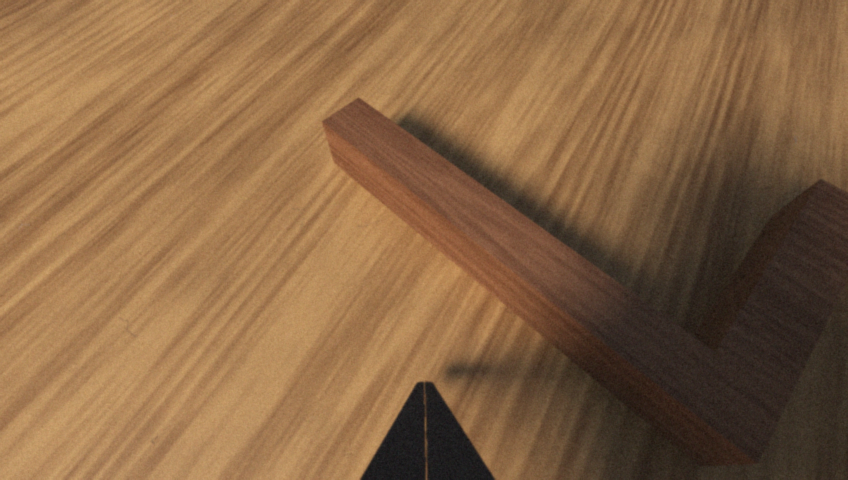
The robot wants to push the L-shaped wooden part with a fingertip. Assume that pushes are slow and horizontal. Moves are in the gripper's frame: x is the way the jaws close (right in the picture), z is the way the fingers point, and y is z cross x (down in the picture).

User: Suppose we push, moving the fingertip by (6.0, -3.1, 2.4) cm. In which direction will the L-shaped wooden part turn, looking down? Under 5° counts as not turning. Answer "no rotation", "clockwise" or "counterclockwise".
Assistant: no rotation

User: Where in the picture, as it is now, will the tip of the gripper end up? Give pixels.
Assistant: (600, 262)

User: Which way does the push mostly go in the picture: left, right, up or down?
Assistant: right

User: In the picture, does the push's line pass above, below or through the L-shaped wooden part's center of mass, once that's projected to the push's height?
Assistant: Through it
